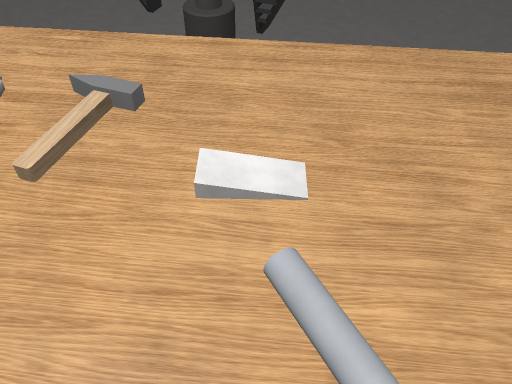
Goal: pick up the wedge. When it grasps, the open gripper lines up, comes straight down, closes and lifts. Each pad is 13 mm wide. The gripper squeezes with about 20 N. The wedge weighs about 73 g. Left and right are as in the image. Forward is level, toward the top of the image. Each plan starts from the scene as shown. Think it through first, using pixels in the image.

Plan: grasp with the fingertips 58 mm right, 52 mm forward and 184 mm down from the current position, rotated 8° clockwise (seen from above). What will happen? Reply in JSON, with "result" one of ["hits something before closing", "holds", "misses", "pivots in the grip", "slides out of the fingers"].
Open fingertips: [243, 150] and [308, 176]
Their height above the table: 6 mm
Way in: clear.
The fingers overlap it by 6 mm from their tips.
They meet a corner or a slope.
That's too steep for friction to hold.
Answer: {"result": "slides out of the fingers"}

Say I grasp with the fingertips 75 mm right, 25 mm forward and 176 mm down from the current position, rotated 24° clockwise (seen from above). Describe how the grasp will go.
Open fingertips: [264, 155] and [322, 194]
Their height above the table: 14 mm
Way in: clear.
Between the pads: nothing. They close 3 mm short of it.
Answer: The fingers miss it, and close on air.
